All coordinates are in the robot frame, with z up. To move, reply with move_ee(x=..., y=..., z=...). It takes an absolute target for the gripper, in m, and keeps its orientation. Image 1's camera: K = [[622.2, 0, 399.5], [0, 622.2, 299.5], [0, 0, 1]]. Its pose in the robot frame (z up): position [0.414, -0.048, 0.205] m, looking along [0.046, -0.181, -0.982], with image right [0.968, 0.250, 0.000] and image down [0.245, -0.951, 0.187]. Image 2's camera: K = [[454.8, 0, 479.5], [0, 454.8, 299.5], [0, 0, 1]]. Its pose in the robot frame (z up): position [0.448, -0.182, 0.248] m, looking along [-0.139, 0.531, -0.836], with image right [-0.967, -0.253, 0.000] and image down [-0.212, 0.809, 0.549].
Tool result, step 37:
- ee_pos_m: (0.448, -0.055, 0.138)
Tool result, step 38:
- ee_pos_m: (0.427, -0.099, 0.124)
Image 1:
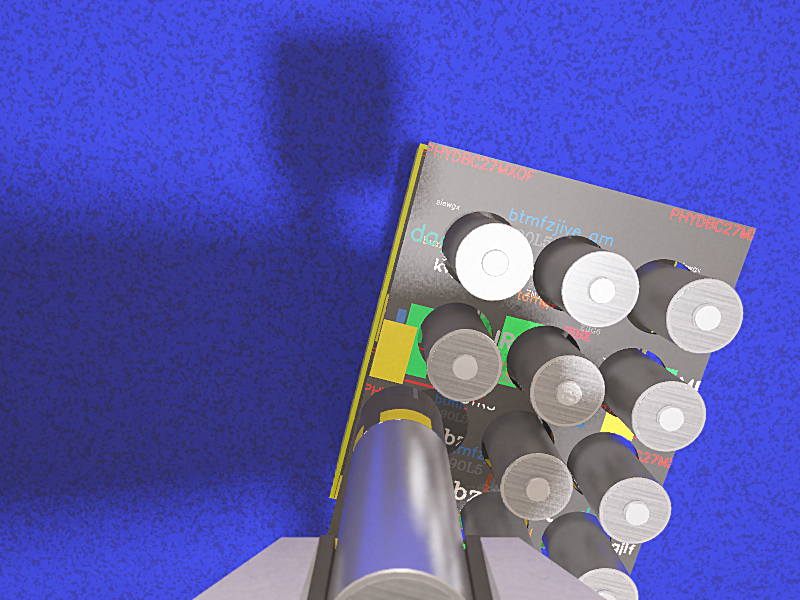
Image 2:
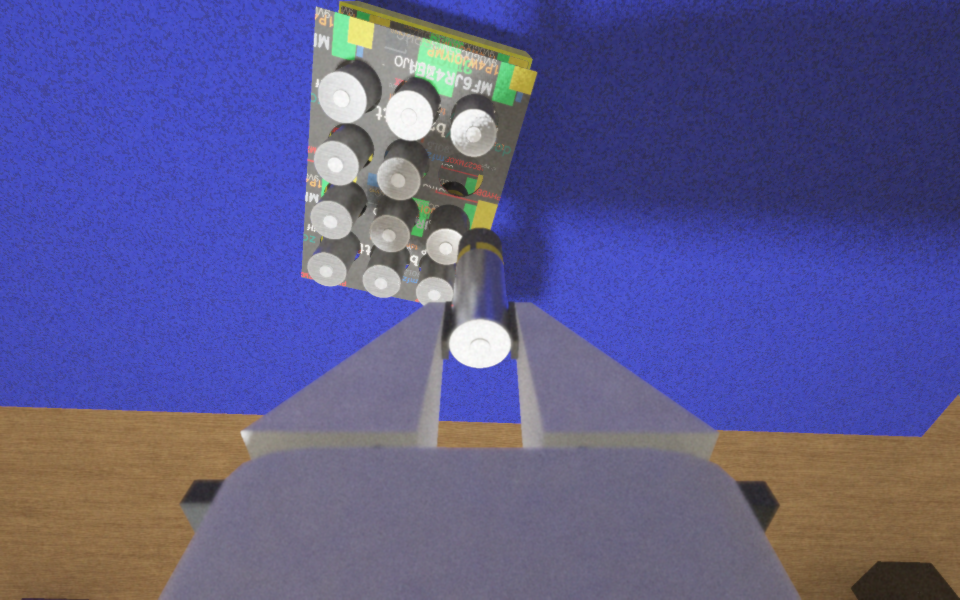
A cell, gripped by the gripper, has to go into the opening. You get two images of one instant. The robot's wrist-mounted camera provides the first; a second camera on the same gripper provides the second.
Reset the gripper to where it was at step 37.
move_ee(x=0.448, y=-0.055, z=0.138)
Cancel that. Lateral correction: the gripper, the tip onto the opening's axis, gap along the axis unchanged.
move_ee(x=0.440, y=-0.113, z=0.124)
